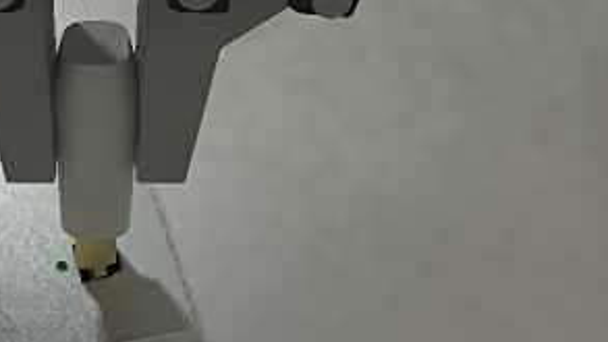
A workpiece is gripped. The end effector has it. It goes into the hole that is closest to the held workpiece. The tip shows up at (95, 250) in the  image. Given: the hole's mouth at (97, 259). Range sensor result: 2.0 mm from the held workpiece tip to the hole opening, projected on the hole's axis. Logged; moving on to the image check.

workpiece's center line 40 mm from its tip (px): (95, 92)
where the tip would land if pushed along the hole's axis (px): (95, 256)

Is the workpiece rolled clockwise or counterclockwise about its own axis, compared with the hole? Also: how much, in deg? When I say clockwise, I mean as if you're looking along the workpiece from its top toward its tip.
clockwise, 12.6°

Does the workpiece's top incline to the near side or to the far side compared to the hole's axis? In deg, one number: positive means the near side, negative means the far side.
0.0

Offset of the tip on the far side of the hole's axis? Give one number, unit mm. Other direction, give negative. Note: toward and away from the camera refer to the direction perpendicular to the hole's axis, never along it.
1
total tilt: 0.0°
